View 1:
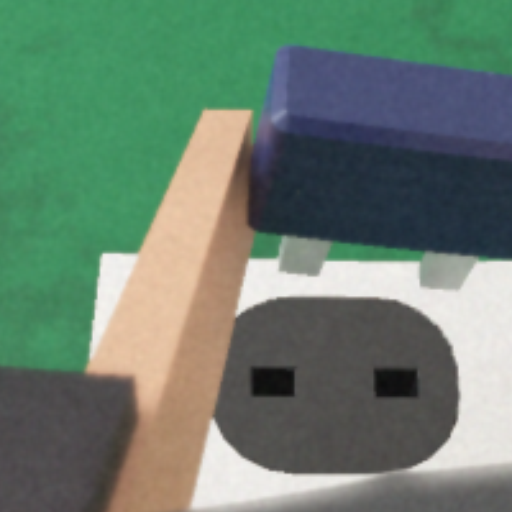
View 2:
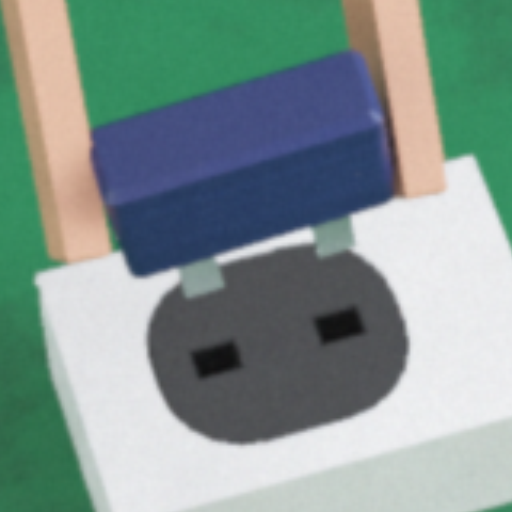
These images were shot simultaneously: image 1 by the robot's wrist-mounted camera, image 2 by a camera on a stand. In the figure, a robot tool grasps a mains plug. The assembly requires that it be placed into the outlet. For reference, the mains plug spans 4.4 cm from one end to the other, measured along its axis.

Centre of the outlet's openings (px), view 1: (335,382)
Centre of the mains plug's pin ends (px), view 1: (368,272)
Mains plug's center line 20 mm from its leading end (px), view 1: (400,203)
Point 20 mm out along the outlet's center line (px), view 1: (344,332)
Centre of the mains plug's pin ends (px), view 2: (268,263)
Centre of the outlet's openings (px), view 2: (277,341)
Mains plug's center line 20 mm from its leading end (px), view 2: (252,201)
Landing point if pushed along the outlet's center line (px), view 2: (269,362)
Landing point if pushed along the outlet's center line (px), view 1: (350,365)
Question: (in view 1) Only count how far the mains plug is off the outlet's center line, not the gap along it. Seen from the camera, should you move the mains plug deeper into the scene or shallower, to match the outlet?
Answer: Shallower
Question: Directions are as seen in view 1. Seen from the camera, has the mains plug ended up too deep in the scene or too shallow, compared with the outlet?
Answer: Too deep
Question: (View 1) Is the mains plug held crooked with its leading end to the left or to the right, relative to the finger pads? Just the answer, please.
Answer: Left
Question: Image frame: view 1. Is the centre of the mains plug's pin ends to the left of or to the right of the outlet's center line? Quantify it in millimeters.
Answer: 1.9 mm right
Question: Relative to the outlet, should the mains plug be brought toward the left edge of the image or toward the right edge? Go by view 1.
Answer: It should be brought toward the left edge.
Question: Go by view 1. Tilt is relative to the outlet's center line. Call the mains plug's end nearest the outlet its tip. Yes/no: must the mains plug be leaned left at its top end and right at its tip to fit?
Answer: yes
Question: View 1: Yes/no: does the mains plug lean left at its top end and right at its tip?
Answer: no
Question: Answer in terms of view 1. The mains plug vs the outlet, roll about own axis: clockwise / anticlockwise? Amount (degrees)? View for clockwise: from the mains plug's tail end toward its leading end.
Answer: 2.3° clockwise
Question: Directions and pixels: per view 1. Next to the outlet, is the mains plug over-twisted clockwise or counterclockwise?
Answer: clockwise
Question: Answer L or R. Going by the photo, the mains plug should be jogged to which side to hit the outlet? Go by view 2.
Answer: R
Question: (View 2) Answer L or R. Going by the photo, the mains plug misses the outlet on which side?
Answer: L
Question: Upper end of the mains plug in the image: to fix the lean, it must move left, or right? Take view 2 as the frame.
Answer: right
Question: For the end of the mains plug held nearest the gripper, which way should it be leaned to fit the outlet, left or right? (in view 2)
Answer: right
